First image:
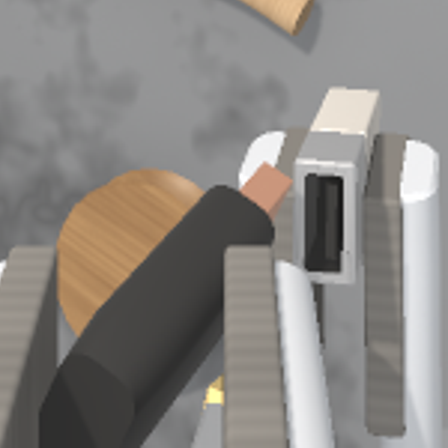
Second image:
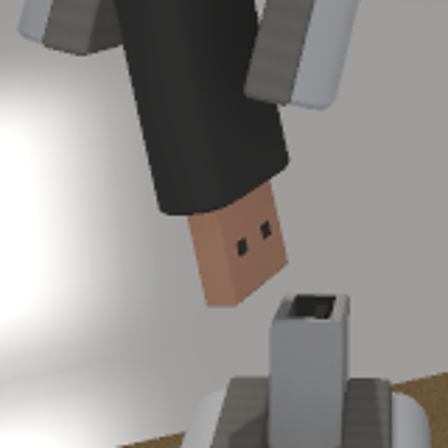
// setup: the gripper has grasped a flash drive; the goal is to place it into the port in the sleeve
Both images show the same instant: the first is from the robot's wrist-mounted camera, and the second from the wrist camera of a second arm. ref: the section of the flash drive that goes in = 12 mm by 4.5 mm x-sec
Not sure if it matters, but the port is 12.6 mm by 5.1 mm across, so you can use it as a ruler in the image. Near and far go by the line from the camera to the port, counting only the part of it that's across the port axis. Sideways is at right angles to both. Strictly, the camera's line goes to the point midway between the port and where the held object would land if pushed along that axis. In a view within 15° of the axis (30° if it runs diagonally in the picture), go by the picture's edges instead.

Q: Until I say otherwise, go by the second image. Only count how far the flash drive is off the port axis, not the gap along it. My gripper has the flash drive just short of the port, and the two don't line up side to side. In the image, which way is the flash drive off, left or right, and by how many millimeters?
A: Left, 7.7 mm
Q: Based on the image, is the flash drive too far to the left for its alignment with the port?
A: Yes
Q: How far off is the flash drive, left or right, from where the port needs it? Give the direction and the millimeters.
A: 7.7 mm left
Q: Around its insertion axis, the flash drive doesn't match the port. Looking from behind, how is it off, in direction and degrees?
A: Clockwise by 27°
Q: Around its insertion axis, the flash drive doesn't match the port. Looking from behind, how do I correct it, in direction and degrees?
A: Counter-clockwise by 27°
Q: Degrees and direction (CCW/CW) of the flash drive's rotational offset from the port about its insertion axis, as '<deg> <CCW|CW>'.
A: 27 CW
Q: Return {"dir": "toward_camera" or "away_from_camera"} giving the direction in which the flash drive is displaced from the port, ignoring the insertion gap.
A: {"dir": "away_from_camera"}
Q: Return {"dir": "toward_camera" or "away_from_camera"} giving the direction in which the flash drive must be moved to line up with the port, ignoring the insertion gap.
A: {"dir": "toward_camera"}
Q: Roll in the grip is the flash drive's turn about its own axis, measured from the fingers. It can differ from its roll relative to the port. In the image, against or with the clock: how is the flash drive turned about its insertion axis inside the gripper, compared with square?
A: with the clock
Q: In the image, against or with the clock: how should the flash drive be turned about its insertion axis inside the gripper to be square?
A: against the clock
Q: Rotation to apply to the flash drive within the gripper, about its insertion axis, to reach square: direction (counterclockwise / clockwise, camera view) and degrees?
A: counterclockwise, 24°
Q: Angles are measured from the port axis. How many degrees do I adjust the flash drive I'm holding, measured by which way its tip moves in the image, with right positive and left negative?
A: -14°
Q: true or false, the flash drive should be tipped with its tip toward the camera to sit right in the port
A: true
